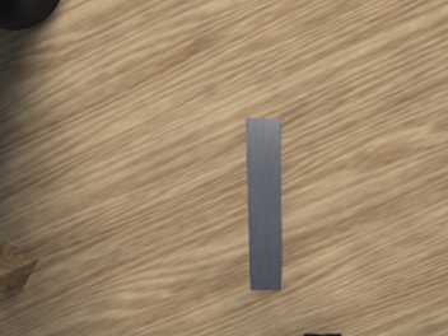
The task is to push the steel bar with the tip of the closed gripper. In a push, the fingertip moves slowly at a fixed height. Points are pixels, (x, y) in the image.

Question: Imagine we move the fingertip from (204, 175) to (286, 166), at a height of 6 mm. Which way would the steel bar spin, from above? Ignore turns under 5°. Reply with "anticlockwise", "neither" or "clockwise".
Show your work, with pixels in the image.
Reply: In the image, it goes mostly right.
The center of mass is at (265, 207).
The push's line passes above the center of mass.
Pushing right, above the center of mass, turns it clockwise.
Answer: clockwise
